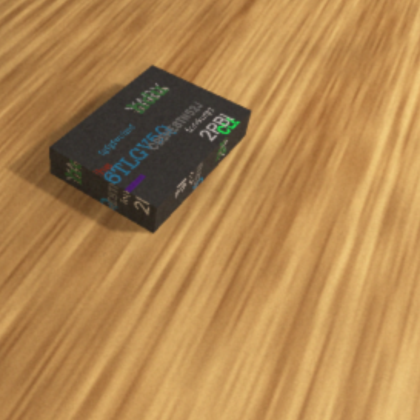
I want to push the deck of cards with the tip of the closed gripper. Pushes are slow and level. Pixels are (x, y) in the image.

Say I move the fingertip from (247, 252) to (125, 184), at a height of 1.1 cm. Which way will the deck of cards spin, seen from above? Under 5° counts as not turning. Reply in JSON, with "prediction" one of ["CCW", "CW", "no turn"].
{"prediction": "CW"}
